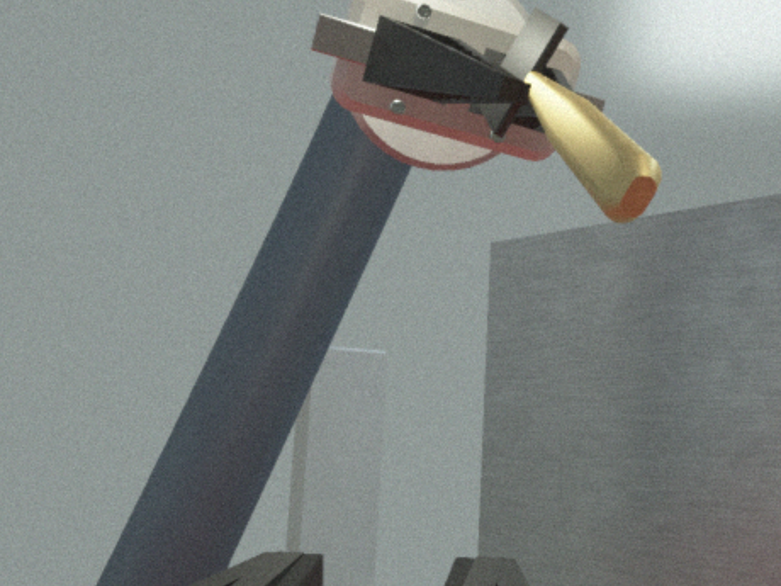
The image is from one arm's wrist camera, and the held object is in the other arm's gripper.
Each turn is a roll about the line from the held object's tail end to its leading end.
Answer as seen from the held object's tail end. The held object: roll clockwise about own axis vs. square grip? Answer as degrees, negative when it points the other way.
-14
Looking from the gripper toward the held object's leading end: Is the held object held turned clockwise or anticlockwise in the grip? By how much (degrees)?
Anticlockwise, 14°
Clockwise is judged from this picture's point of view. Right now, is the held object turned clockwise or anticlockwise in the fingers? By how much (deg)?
Clockwise, 14°
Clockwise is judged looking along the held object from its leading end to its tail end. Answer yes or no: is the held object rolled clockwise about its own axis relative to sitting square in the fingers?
Yes
